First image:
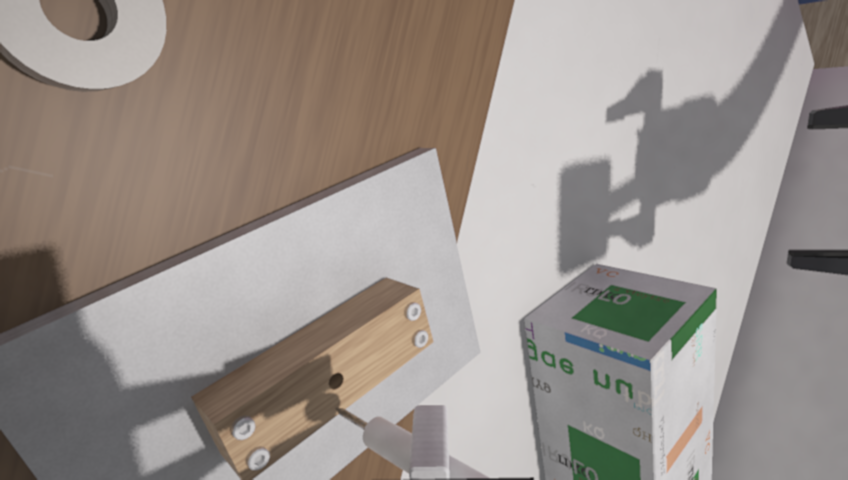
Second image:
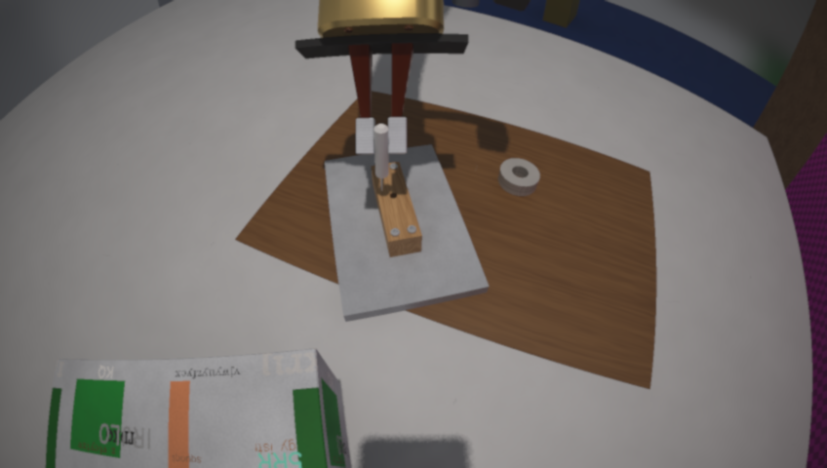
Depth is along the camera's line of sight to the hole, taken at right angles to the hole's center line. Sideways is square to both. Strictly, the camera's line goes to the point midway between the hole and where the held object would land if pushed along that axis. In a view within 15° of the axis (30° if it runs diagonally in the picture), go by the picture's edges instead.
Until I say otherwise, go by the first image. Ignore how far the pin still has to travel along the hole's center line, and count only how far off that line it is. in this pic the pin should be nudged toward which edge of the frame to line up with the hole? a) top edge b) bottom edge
a
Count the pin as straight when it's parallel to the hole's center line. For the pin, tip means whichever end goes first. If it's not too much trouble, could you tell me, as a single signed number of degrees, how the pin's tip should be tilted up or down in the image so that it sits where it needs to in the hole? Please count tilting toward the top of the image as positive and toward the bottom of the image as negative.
+3.5°
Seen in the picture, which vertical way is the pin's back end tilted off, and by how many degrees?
Up, 3.5°
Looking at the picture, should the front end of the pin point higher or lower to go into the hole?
higher
